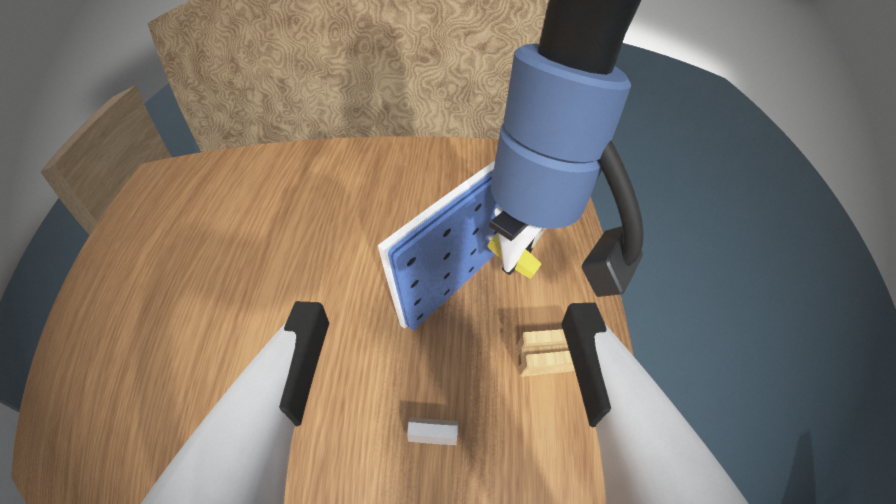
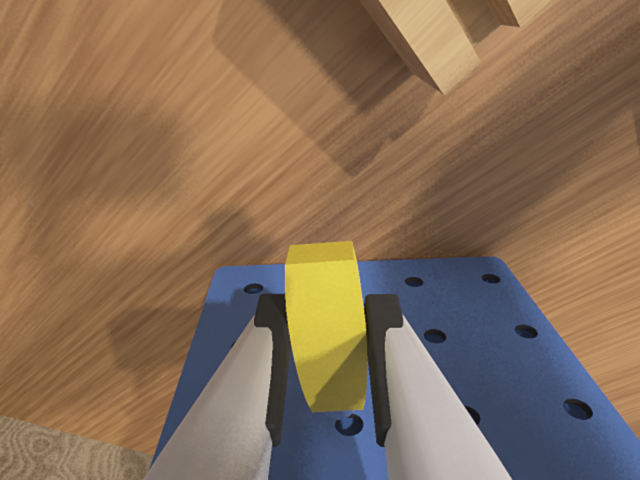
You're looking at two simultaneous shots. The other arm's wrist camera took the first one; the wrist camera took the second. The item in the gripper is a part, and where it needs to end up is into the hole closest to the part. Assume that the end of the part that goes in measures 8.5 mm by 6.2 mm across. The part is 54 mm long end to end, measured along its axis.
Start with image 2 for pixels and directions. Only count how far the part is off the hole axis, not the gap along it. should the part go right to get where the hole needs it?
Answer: yes

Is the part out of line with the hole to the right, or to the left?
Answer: left

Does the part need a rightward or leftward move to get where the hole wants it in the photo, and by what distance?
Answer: Rightward, 3.5 mm

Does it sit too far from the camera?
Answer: No.

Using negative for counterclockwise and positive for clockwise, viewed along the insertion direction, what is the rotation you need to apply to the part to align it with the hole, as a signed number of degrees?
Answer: -4°

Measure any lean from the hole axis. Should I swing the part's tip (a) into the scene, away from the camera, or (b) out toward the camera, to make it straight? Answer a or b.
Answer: a

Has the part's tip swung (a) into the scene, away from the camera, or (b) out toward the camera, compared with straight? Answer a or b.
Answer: b

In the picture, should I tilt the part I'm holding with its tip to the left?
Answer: Yes

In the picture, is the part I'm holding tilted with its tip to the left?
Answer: No

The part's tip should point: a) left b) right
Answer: a
